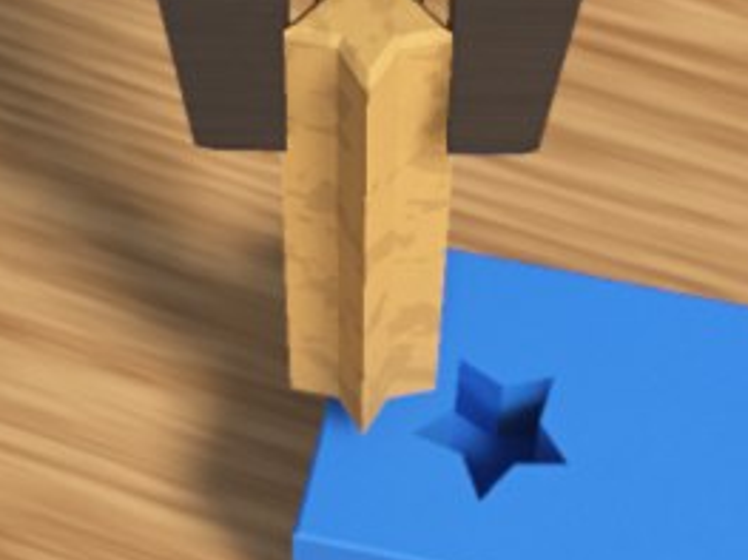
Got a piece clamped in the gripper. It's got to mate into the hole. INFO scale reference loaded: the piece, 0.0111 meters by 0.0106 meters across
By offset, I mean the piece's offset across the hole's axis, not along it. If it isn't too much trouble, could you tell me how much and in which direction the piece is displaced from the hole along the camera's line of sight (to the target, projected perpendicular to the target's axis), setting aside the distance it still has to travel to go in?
3 mm away from the camera
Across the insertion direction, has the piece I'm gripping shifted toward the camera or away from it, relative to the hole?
It has shifted away from the camera.
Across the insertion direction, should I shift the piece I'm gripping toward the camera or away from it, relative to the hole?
I should shift it toward the camera.
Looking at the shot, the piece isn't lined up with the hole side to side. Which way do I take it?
Right
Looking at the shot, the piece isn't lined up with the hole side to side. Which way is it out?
Left
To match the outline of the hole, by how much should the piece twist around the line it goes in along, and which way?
Clockwise, 12°.
